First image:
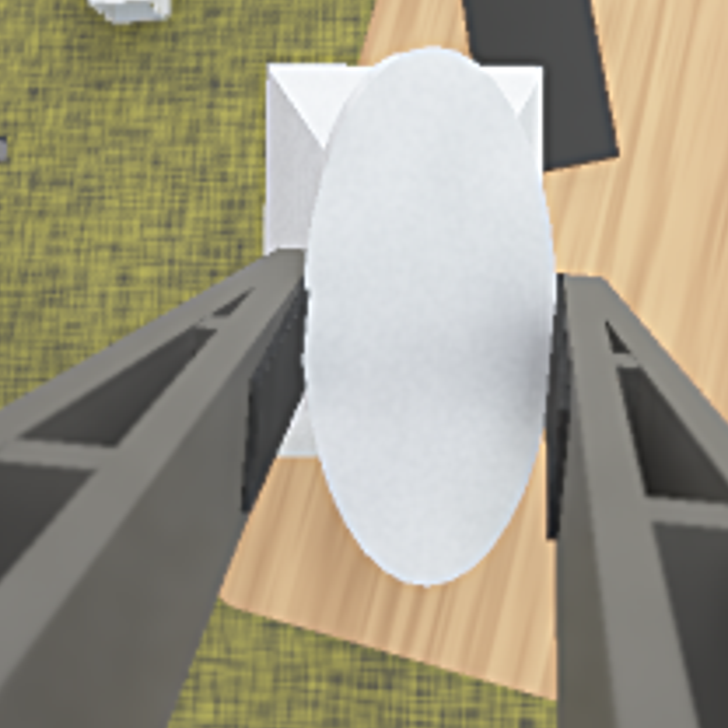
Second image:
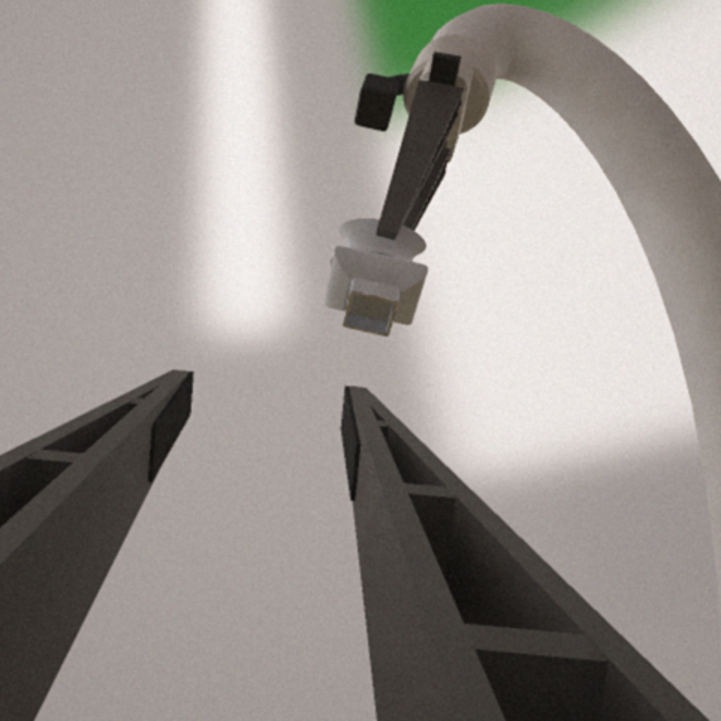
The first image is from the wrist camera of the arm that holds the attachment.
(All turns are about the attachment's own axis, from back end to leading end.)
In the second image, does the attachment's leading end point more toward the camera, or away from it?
toward

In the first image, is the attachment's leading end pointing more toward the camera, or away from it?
away

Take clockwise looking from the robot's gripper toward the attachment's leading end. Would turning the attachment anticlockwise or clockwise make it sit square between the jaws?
clockwise
